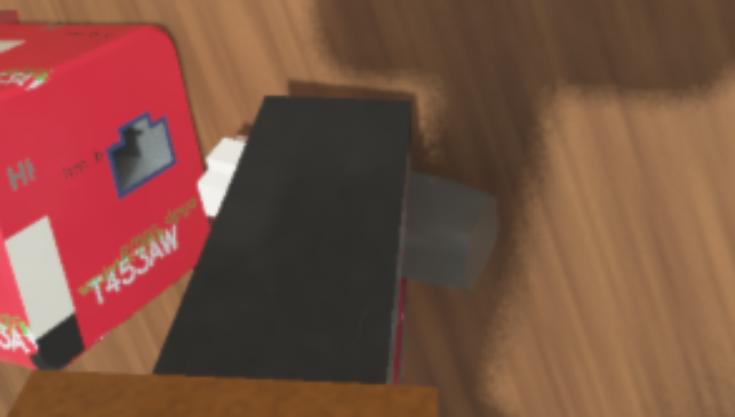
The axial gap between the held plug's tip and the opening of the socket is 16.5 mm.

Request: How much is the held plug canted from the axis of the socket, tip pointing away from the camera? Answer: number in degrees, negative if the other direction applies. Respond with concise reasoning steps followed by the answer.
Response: If it were straight, the held plug would be seen about 50° from end-on
It's seen about 59° from end-on
Its back end leans 59 - 50 = 9° away from the camera, so its tip points towards the camera
Answer: -9
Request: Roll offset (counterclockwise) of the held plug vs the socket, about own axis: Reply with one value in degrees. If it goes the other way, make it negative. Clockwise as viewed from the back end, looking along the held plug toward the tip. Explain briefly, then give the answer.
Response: Across its tip, its midline runs from (200, 198) to (240, 150)
Matched to the socket, that would run from (199, 190) to (241, 157)
So it's rolled about 15° counterclockwise
Answer: 15
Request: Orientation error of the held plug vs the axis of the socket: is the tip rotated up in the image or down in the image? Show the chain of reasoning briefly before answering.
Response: Tip at (221, 173)
30 mm back along its center line: (392, 218)
If it were straight, that would be at (381, 190)
The difference has a component of 27.3 px down in the image
At about 6.97 px/mm, that's 27.3 / 6.97 = 3.9 mm
Its back end leans asin(3.9 / 30) = 7° that way, so its tip points up in the image
Answer: up
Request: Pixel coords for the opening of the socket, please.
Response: (142, 156)
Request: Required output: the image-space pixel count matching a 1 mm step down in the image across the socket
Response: 6.1
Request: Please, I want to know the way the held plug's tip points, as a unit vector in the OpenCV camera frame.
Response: [-0.91, -0.18, 0.37]
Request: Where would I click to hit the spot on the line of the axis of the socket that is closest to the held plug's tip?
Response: (218, 164)
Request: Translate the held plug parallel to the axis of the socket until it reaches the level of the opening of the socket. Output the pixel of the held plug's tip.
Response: (144, 165)
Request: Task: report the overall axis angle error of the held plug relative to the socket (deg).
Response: 12 deg
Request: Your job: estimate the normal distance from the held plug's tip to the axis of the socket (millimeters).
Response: 1.7 mm
